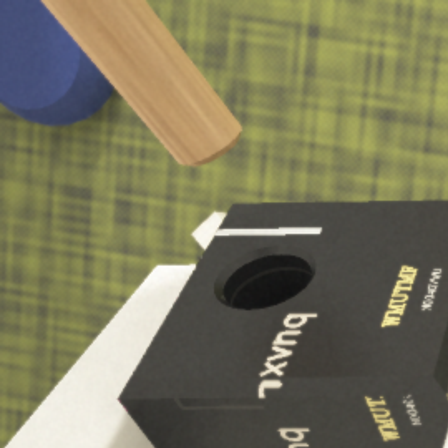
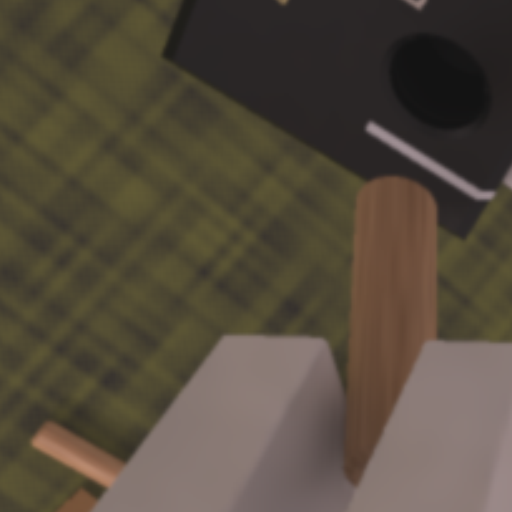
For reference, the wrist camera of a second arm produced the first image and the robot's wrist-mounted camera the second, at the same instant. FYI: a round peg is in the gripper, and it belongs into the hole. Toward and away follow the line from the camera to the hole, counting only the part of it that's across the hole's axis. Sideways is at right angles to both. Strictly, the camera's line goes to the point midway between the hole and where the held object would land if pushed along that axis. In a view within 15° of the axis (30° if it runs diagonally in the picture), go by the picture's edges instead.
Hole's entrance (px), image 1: (265, 276)
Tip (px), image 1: (214, 149)
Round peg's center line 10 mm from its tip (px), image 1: (147, 66)
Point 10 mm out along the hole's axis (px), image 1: (230, 206)
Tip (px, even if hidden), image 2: (396, 201)
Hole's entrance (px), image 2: (436, 87)
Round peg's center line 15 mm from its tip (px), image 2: (394, 310)
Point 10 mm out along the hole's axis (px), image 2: (409, 132)
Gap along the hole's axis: 14 mm
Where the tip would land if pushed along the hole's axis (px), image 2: (433, 137)
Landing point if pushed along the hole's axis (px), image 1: (262, 247)
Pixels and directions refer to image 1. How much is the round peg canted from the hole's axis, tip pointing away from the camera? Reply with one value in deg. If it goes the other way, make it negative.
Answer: -11.8
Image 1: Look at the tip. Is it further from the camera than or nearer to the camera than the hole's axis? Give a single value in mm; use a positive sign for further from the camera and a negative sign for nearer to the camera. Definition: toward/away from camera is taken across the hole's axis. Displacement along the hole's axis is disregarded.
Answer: 6
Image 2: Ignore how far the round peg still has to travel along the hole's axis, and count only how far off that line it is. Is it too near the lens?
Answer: No
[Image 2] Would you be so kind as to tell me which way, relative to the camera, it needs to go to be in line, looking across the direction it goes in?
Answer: Toward the camera
